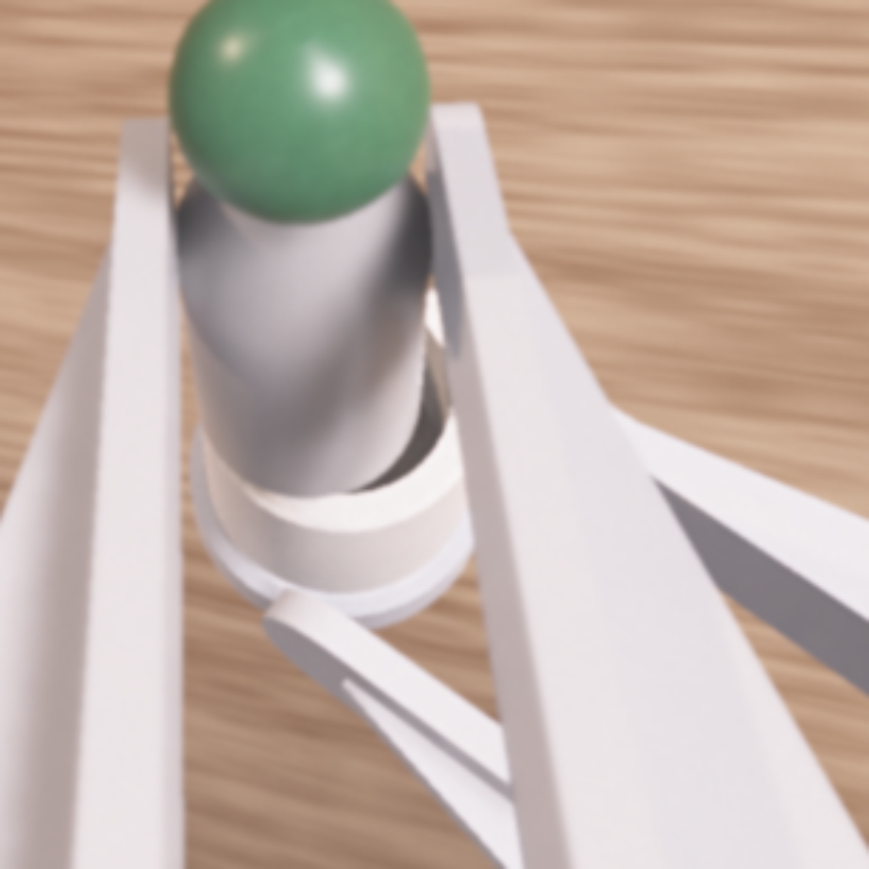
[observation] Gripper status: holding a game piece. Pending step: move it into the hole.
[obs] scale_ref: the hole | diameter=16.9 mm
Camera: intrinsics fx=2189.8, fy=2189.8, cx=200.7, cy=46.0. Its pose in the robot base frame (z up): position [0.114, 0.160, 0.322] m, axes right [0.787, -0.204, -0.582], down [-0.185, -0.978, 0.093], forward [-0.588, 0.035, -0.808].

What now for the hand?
Shift the game piece 2.6 mm right and 1.7 mm farther from the camera. Then guide it straight in.
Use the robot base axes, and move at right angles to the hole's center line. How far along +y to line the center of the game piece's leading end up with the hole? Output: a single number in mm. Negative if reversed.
0.9
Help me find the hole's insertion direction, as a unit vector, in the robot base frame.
[-0.57, -0.47, -0.68]
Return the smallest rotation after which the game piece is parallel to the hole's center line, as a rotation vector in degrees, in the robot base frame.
[0, 1, 0]
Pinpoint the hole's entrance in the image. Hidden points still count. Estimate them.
[342, 388]
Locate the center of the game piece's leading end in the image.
[307, 393]
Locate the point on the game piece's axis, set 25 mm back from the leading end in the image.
[303, 253]
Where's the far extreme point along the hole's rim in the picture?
[344, 286]
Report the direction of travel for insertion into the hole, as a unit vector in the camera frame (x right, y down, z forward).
[0.04, 0.50, 0.87]
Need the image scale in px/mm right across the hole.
13.1
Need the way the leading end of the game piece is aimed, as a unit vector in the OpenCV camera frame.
[0.05, 0.50, 0.86]
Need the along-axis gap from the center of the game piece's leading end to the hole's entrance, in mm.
3.2
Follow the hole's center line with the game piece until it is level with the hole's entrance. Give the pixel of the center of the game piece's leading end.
[307, 408]
